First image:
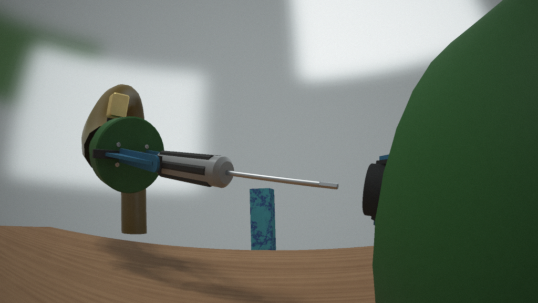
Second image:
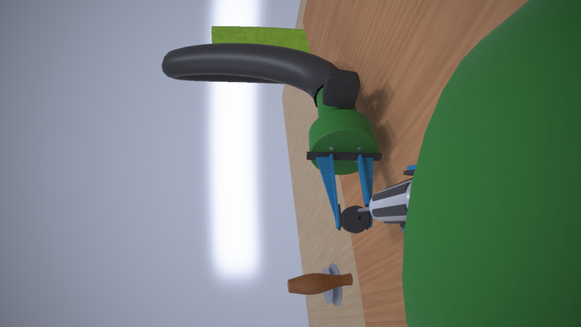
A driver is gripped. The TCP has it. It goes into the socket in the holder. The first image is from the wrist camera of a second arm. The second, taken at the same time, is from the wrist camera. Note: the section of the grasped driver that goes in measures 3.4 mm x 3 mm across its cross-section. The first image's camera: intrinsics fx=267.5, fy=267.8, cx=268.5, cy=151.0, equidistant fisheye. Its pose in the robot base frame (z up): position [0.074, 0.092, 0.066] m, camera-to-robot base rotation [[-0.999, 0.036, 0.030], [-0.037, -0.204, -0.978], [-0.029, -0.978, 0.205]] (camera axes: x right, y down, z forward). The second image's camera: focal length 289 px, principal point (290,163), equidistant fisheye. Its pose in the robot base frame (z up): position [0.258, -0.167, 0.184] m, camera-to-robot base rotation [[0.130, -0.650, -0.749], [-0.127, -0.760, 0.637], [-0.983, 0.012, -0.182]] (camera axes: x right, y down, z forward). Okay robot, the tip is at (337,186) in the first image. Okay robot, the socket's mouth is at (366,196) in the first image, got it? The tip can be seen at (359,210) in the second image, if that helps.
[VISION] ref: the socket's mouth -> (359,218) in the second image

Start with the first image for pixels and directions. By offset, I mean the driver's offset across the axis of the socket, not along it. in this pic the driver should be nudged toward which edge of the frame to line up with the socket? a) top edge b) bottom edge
b
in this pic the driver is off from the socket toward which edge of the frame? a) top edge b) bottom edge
a
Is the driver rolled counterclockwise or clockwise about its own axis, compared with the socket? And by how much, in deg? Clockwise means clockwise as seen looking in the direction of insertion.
Can't tell exactly from this view: somewhere between 9.0° counterclockwise and 76.0° counterclockwise. A closer look or another angle would help.
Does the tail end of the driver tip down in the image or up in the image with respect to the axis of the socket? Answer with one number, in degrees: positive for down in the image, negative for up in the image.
0.9
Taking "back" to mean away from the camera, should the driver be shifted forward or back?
back
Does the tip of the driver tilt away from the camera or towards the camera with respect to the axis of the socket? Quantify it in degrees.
0.2° away
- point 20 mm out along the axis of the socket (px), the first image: (331,191)
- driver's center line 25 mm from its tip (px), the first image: (294,181)
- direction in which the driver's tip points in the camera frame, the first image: [0.85, 0.06, -0.53]
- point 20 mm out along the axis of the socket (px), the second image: (364,217)
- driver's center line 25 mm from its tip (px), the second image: (365,209)
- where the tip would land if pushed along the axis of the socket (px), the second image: (356,211)
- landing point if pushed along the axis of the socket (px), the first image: (365,189)
